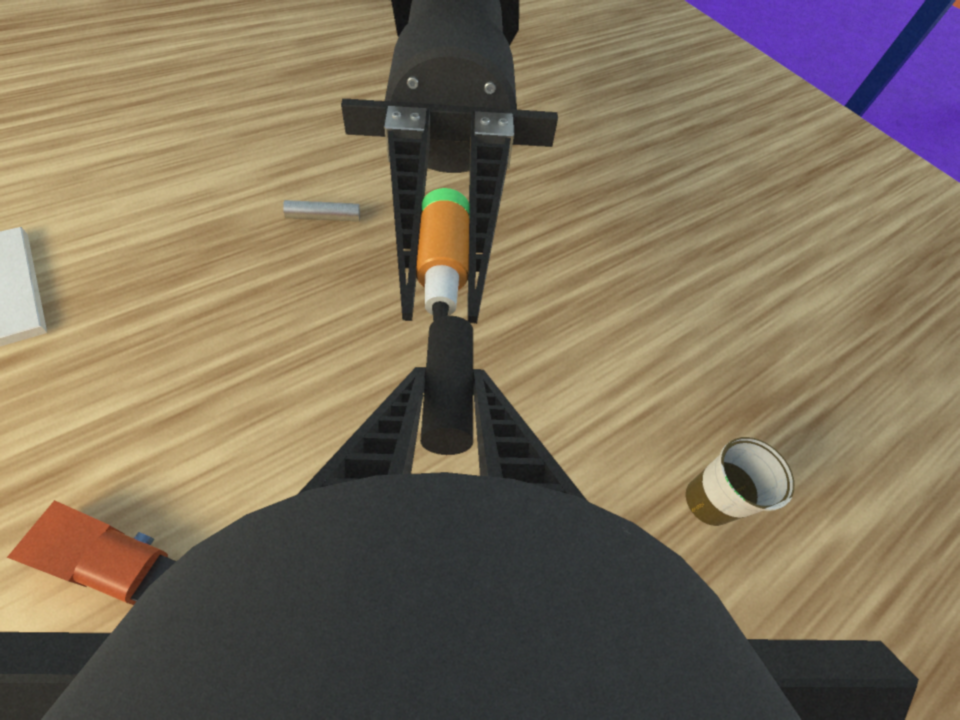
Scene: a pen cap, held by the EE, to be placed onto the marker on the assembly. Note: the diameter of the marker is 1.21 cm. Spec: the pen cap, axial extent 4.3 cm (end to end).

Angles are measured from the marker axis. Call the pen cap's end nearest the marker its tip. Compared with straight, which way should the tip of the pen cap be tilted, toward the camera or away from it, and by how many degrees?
Toward the camera, 5°

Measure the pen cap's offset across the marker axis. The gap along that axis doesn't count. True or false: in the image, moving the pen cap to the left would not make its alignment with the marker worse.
True
